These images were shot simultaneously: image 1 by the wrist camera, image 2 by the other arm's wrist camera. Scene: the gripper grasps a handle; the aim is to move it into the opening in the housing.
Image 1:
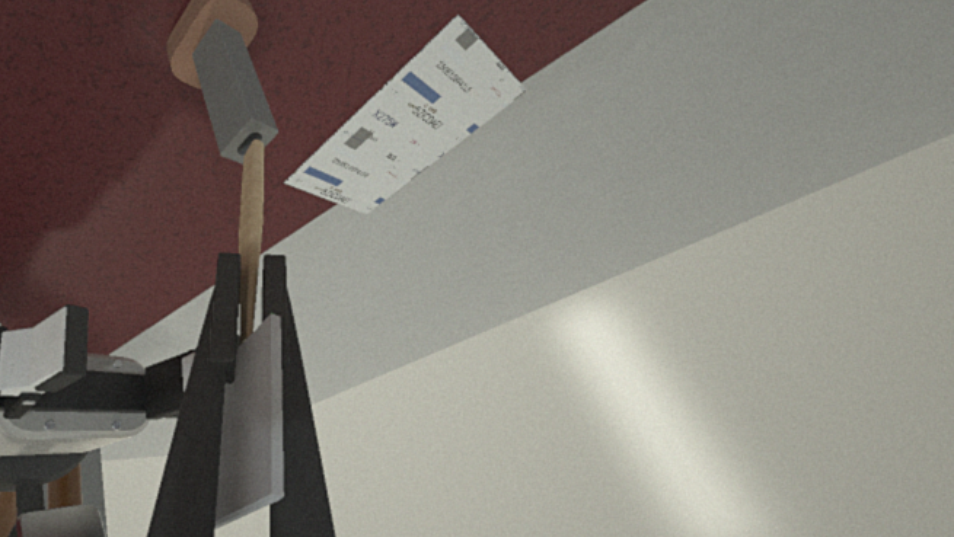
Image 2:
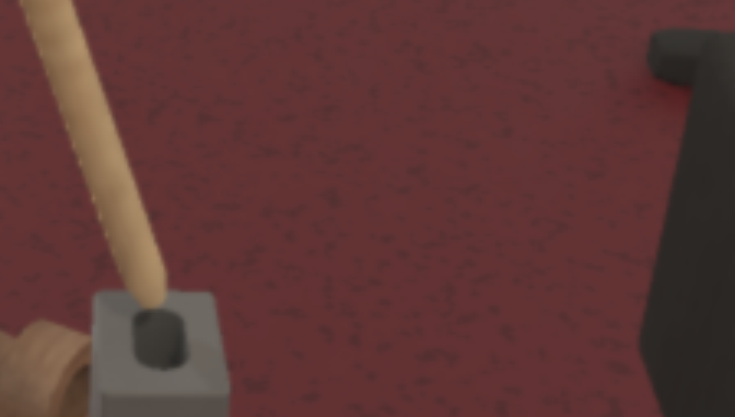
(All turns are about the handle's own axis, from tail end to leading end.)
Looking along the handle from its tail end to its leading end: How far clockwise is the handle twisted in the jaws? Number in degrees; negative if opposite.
26.8
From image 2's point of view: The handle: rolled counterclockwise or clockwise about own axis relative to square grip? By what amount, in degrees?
26.8° clockwise
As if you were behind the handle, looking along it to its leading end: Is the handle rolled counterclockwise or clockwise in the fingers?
Clockwise
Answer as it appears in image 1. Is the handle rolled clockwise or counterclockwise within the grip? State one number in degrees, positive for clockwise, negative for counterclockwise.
26.8
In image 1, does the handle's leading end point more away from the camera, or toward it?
Away
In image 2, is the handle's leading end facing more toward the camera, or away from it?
Away
